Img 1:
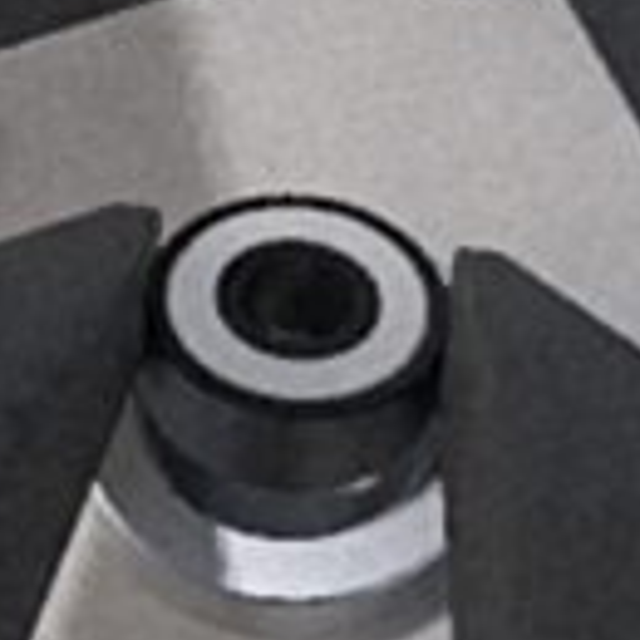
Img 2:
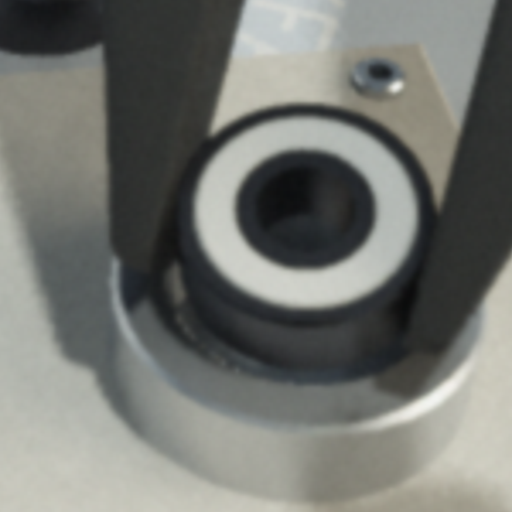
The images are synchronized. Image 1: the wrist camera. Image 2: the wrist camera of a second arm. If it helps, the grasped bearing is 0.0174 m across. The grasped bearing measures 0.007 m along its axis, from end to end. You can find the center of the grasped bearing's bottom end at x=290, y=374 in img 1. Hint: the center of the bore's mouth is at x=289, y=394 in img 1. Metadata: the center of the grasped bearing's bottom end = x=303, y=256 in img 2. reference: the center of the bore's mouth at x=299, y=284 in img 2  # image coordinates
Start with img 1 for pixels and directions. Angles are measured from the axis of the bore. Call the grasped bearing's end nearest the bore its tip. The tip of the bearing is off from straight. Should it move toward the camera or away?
away
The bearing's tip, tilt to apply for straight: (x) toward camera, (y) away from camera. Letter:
y
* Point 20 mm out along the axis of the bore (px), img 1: x=301, y=235
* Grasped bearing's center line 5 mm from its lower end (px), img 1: x=296, y=316
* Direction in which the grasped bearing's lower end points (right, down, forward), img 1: [-0.15, 0.74, 0.65]
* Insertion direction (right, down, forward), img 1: [-0.14, 0.53, 0.84]
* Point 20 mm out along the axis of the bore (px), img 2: x=330, y=65
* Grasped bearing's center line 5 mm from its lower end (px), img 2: x=304, y=220
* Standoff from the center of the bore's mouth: 3 mm
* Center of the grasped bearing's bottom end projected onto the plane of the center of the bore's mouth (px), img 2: x=299, y=285
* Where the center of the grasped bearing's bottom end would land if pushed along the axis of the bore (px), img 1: x=289, y=393
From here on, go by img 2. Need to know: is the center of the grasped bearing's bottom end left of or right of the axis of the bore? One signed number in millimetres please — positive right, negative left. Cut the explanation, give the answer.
0
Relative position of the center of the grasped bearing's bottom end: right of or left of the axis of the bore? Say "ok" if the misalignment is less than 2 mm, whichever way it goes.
ok
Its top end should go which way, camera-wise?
Away from the camera.
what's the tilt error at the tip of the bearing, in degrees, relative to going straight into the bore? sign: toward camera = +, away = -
-16°
